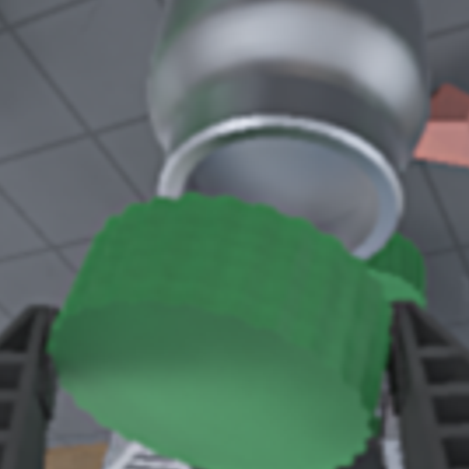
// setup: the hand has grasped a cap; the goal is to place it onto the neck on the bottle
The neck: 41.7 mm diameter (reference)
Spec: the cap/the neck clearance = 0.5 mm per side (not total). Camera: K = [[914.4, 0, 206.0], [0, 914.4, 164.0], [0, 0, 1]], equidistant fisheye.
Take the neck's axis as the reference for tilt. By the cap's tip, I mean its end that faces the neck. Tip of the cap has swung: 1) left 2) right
2
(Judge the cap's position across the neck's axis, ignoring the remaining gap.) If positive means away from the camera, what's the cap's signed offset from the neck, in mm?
-3 mm
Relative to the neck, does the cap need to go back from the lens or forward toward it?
Back from the lens, 3 mm.
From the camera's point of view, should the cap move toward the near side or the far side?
Toward the far side.
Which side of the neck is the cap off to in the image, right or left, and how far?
Left, 5 mm
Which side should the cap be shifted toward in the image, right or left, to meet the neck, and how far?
Right, 5 mm
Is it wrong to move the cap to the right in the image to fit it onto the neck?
No
